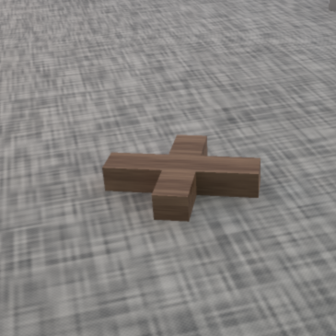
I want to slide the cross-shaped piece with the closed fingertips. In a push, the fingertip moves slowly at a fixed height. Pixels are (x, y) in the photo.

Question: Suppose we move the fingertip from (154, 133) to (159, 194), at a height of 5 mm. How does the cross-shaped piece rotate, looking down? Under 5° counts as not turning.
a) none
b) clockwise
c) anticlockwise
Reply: c

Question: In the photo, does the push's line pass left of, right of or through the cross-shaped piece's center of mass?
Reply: Left of it

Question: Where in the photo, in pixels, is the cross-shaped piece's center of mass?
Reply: (182, 174)

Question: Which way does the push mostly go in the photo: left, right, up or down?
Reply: down
